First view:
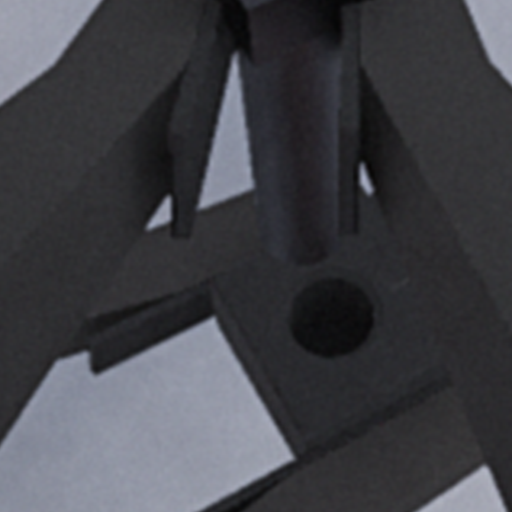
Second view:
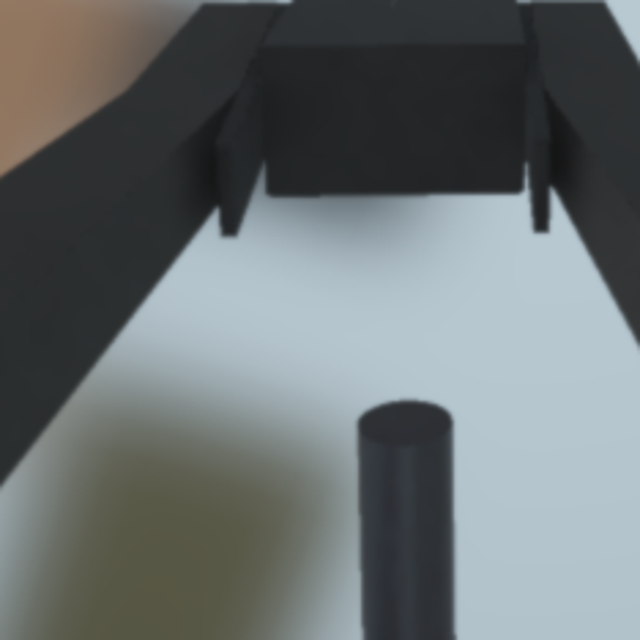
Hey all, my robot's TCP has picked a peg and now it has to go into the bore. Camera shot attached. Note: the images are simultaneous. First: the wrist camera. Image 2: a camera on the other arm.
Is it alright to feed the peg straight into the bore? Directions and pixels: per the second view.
Not yet. Shift the peg 3 mm further from the camera. Then slide it straight in.
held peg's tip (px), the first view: (303,223)
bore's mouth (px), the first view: (331,313)
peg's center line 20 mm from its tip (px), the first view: (297,139)
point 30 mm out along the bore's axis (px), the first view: (326,208)
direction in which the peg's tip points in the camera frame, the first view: [-0.05, 0.61, 0.79]
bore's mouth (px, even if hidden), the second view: (401,164)
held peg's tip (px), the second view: (405,422)
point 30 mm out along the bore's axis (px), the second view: (405,418)
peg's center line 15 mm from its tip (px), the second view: (407,545)
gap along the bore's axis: 29 mm
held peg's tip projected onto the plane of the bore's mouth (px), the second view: (401,172)
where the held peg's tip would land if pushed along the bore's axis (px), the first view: (310,323)
